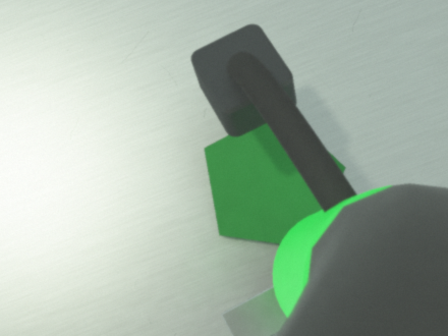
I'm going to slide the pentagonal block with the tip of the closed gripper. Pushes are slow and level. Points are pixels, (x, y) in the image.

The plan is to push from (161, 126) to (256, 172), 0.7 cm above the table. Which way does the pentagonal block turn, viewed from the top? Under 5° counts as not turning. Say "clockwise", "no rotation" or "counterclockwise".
no rotation
